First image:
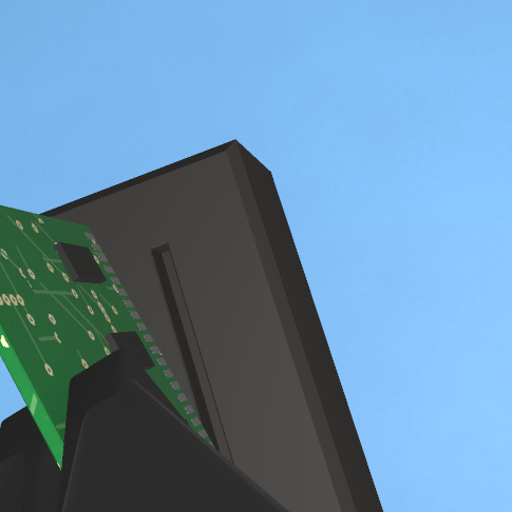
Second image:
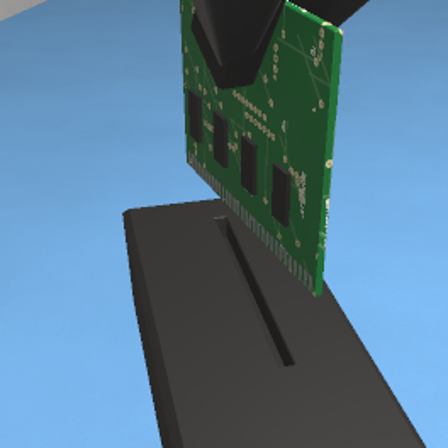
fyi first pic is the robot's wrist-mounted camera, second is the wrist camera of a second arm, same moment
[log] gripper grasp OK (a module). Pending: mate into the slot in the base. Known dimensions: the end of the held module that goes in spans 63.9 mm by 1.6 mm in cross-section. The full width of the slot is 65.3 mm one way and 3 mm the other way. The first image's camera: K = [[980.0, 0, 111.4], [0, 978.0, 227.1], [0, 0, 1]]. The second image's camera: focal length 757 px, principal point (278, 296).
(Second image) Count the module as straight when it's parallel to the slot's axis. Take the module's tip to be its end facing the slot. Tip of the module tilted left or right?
Left
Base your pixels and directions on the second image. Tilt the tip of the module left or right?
Right
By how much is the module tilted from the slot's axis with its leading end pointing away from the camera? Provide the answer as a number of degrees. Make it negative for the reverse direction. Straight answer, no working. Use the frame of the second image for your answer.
3
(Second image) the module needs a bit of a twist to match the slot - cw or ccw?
cw
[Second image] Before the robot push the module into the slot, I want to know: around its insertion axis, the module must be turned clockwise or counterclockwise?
Clockwise
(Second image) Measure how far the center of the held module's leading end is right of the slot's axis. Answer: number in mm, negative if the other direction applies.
-0.4
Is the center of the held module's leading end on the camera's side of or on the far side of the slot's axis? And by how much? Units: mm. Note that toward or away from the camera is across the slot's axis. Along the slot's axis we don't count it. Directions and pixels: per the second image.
far side, 4.9 mm
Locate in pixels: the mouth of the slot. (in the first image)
(215, 438)
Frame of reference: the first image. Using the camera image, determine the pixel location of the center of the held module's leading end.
(188, 410)
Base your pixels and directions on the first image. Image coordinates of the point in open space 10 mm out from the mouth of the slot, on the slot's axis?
(197, 442)
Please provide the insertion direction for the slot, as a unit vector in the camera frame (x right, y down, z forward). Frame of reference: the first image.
[0.35, 0.14, 0.92]
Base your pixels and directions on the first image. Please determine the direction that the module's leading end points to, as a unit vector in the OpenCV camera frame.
[0.32, 0.08, 0.94]
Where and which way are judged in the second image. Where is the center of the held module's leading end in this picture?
(245, 220)
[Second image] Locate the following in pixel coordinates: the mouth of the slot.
(248, 279)
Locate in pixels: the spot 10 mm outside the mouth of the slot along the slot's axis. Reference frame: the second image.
(247, 240)
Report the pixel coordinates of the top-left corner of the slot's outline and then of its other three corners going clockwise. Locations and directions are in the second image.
(214, 217), (226, 216), (294, 364), (279, 366)
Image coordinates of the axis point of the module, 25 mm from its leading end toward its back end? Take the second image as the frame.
(246, 114)
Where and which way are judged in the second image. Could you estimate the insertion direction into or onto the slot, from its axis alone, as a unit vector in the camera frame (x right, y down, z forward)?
[0.00, 0.84, 0.54]
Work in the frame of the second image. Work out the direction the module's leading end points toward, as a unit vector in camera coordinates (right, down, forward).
[-0.03, 0.81, 0.59]
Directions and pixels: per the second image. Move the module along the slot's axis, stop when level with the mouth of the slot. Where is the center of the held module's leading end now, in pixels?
(246, 268)
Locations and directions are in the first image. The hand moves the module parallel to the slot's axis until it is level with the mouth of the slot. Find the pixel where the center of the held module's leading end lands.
(210, 407)
